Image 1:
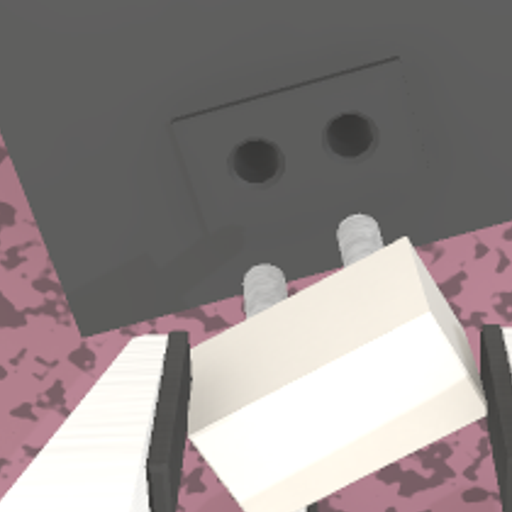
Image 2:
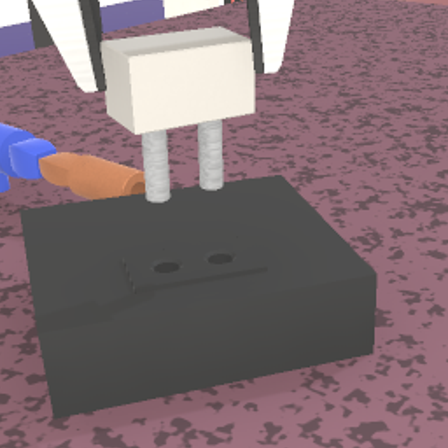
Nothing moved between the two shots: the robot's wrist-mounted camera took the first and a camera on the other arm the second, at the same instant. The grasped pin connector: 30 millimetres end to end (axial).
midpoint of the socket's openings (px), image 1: (303, 151)
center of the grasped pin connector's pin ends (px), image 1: (311, 257)
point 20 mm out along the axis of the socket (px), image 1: (314, 227)
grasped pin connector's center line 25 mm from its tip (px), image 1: (335, 394)
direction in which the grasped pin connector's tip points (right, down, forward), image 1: [-0.09, -0.40, 0.91]
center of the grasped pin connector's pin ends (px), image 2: (185, 191)
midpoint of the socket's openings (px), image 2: (193, 260)
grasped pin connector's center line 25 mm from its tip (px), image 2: (179, 67)
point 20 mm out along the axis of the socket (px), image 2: (186, 174)
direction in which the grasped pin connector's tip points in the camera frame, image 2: [-0.02, 0.85, 0.52]
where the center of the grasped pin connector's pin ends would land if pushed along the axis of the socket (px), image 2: (191, 270)
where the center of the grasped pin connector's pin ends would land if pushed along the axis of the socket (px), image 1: (301, 186)

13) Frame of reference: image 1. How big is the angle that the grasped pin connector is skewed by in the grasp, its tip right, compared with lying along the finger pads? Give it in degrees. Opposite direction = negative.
-6

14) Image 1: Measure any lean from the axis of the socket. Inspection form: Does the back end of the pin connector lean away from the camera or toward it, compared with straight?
The back end leans 2° away from the camera.

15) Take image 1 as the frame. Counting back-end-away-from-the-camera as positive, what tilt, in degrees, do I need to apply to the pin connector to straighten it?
-2 degrees

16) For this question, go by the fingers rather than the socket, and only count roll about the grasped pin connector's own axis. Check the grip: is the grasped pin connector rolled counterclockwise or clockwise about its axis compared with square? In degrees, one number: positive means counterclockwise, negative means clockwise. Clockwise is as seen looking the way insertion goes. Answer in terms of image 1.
27

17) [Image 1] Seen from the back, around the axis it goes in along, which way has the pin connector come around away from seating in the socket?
Counterclockwise

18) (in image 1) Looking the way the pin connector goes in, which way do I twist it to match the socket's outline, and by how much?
Clockwise, 14°

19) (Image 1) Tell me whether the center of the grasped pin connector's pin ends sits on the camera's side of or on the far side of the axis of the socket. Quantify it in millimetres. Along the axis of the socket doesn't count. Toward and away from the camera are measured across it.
far side, 4.7 mm

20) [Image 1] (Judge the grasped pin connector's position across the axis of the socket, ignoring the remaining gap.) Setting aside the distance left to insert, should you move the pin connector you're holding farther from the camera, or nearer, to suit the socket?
Nearer

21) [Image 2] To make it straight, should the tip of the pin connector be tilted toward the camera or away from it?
The tip should be tilted 2° toward the camera.
